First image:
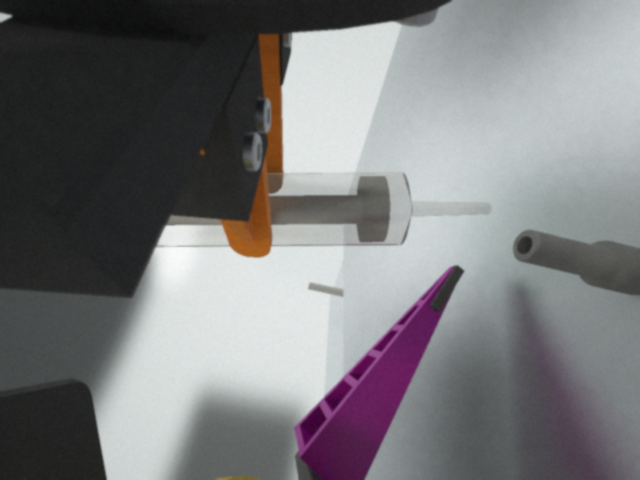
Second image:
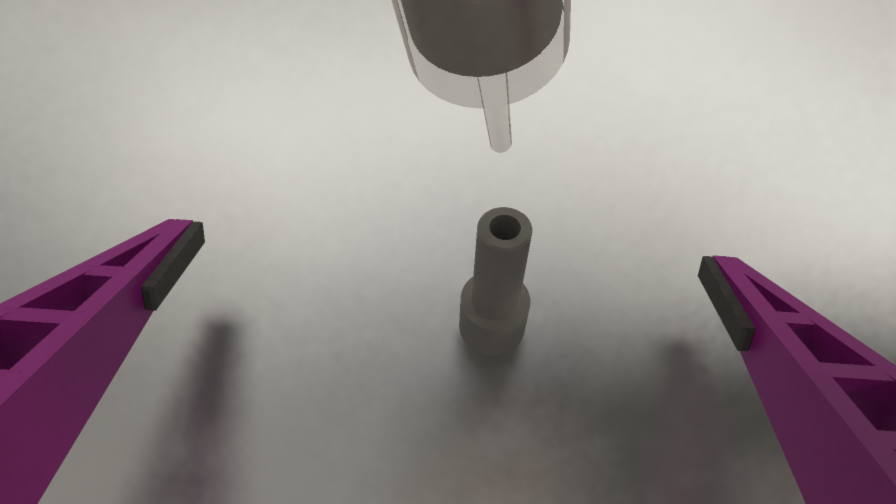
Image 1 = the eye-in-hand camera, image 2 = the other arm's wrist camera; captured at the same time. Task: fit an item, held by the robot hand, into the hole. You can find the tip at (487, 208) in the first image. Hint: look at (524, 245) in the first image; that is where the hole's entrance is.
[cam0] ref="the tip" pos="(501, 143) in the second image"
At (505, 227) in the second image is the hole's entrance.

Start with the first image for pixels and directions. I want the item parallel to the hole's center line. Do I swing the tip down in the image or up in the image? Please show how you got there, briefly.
Tip at (487, 208)
50 mm back along its center line: (304, 210)
If it were straight, that would be at (308, 163)
The difference has a component of 46.2 px down in the image
At about 3.81 px/mm, that's 46.2 / 3.81 = 12.1 mm
Its tail end leans asin(12.1 / 50) = 14° that way, so its tip points up in the image
Final answer: Down
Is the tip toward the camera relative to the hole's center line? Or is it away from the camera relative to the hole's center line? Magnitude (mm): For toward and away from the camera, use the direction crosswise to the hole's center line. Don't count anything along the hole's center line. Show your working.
The first image: tip at (487, 208), hole at (524, 245)
The second image: tip at (501, 143), hole at (505, 227)
Let g be the gap along the axis, d the offset away from the first image's camera, and s the offset downward in the first image
s ≈ -7.1 mm
In the first image it looks 10.6 mm out along the axis: 0.78 g + 0.63 d + 0.03 s = 10.6
In the second image it looks -2.3 mm across the axis (right is positive): -0.92 d - 0.4 s = -2.3
Solving: g = 9.4 mm, d = 5.6 mm
Final answer: Away, 5.6 mm
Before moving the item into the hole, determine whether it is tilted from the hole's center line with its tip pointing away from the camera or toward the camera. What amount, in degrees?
Toward, 1 deg
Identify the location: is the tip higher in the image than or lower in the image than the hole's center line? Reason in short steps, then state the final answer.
Tip at (487, 208), hole at (524, 245)
Gap along the axis ≈ 9.4 mm
Pushed straight in, it lands at (519, 216)
Its miss has a component of 27.2 px up in the image
Scale that way ≈ 3.85 px/mm
Offset = 27.2 / 3.85 = 7.1 mm
Final answer: Higher
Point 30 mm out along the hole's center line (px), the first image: (415, 218)
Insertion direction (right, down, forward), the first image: [0.97, 0.22, 0.07]
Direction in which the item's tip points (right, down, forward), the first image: [1.00, -0.01, 0.00]
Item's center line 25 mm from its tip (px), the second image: (486, 34)
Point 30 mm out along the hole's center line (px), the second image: (524, 81)
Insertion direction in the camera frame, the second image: [-0.01, 0.56, 0.83]
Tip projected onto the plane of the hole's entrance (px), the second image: (496, 183)
